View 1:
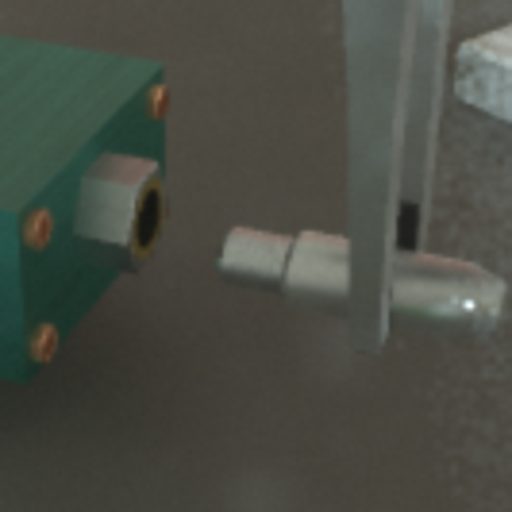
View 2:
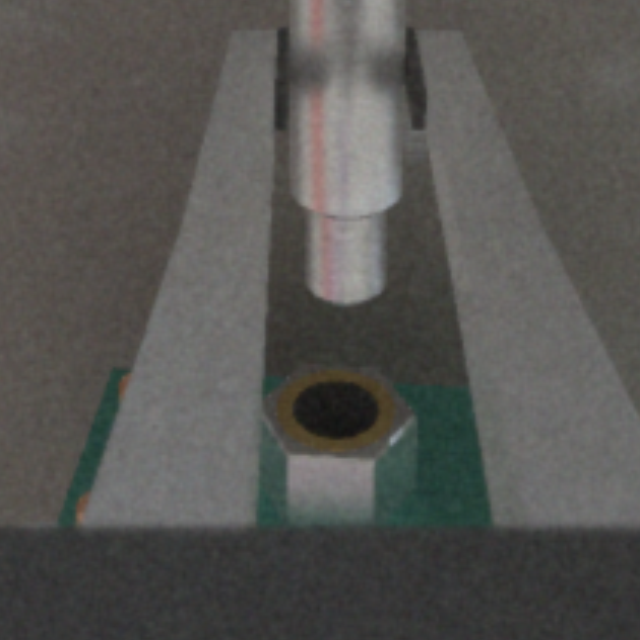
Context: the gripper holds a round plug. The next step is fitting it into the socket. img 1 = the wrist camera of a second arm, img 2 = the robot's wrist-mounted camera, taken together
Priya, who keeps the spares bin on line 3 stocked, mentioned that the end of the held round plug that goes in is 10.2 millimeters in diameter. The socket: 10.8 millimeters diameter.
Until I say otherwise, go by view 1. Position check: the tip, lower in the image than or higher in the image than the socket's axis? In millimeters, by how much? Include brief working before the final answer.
Tip at (223, 254), socket at (148, 218)
Gap along the axis ≈ 14.6 mm
Pushed straight in, it lands at (146, 238)
Its miss has a component of 19.8 px toward the bottom of the picture
Scale that way ≈ 5.69 px/mm
Offset = 19.8 / 5.69 = 3.5 mm
Answer: lower, 3.5 mm

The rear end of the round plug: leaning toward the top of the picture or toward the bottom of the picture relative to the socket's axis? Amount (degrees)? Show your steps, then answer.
Tip at (223, 254)
50 mm back along its center line: (501, 309)
If it were straight, that would be at (501, 309)
The difference has a component of 0.0 px toward the bottom of the picture
At about 6.0 px/mm, that's 0.0 / 6.0 = 0.0 mm
Its rear end leans asin(0.0 / 50) = 0° that way
Answer: 0°

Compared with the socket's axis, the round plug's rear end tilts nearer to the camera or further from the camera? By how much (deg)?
0°

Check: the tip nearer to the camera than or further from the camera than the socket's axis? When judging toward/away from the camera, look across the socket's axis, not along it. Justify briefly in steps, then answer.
View 1: tip at (223, 254), socket at (148, 218)
View 2: tip at (345, 289), socket at (335, 409)
Let g be the gap along the axis, d the offset away from view 1's camera, and s the offset downward in view 1
s ≈ 3.5 mm
In view 1 it looks 14.0 mm out along the axis: 0.94 g + 0.34 d = 14.0
In view 2 it looks 1.1 mm across the axis (right is positive): -0.83 d + 0.56 s = 1.1
Solving: g = 14.5 mm, d = 1.0 mm
Answer: further
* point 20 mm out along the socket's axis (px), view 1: (254, 239)
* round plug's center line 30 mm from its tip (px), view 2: (347, 65)
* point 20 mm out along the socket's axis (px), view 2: (336, 265)
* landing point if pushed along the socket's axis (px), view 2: (344, 390)
